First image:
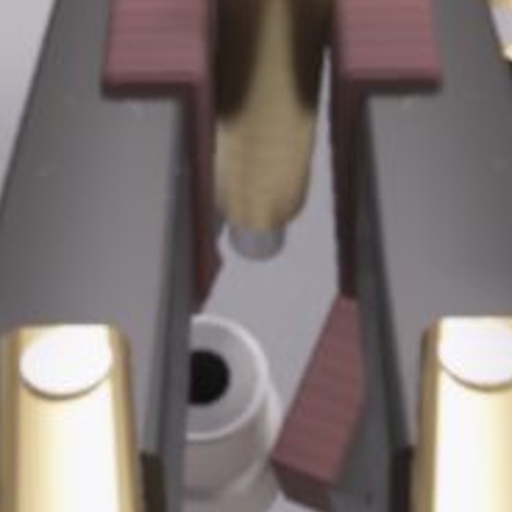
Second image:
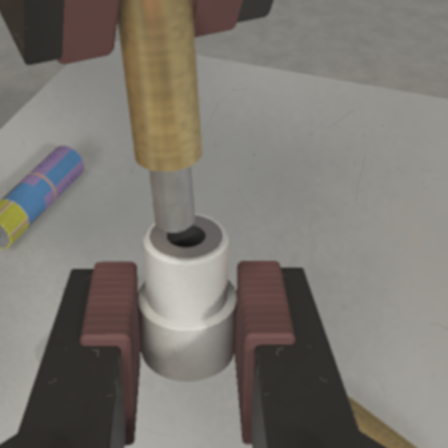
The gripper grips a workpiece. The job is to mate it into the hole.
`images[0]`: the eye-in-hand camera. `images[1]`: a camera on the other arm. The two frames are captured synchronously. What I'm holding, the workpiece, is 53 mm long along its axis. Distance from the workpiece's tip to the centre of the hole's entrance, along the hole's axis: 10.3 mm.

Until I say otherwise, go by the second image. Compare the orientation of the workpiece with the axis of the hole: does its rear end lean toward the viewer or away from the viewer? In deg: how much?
1° away
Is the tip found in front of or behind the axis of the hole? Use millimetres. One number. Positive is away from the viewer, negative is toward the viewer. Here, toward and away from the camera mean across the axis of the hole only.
-10.9
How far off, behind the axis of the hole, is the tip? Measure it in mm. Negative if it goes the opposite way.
-10.9
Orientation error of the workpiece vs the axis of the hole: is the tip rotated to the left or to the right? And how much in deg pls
3° right
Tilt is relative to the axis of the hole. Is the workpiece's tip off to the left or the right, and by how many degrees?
The right, 3°
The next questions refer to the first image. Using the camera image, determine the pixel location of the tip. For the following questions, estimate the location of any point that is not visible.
(257, 238)
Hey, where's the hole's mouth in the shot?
(200, 377)
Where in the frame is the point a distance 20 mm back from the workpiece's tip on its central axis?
(264, 139)
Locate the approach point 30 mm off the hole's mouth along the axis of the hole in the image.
(185, 232)
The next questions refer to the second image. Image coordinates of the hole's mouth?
(186, 236)
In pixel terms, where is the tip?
(175, 224)
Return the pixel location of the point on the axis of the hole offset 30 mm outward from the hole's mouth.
(183, 52)
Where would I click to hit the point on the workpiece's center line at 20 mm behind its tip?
(162, 88)
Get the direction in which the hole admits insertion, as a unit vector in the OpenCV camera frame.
[0.02, 0.77, 0.64]
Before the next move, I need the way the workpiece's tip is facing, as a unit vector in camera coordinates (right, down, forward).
[0.08, 0.78, 0.62]
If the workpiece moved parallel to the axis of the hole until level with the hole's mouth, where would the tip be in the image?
(177, 282)
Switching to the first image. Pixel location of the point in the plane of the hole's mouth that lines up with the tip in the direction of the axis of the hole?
(258, 286)
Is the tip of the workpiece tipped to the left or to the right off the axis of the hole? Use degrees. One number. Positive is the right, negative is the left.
-2
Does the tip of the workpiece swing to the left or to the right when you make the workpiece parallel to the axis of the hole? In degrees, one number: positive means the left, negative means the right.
-2
